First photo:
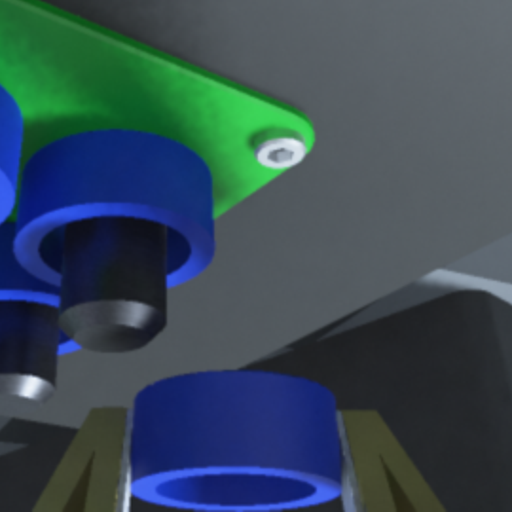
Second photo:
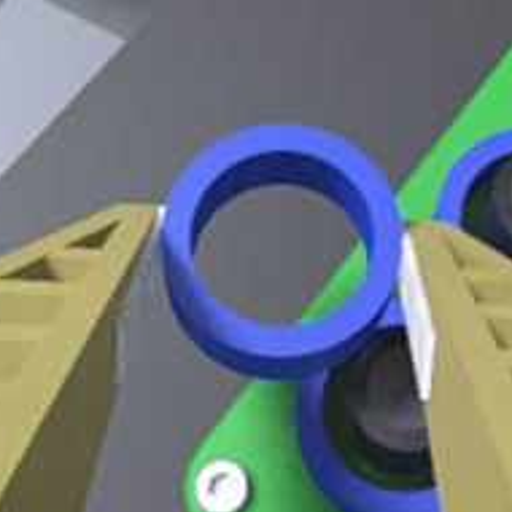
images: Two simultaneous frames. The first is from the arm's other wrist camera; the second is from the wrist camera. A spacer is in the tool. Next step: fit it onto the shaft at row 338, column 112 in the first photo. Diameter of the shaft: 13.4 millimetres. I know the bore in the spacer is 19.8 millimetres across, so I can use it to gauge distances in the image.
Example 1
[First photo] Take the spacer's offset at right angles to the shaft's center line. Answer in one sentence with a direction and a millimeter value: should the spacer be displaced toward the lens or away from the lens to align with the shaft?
It should be displaced 11.9 mm toward the lens.
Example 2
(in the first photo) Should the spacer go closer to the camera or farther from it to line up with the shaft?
Closer
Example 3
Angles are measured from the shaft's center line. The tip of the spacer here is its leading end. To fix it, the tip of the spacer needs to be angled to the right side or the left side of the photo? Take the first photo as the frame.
It needs to be angled to the left side.
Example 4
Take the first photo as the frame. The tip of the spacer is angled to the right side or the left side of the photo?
It is angled to the right side.
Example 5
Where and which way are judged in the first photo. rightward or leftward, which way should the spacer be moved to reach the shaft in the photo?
leftward
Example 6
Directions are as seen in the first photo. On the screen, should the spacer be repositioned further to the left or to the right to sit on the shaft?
It should be repositioned further to the left.
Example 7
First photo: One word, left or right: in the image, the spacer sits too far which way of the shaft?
right
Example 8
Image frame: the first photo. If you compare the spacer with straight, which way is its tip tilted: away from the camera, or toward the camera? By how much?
Toward the camera, 2 degrees
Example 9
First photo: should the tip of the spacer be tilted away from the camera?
yes
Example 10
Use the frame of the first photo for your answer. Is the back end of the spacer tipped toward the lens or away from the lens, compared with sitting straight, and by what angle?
Away from the lens, 2°
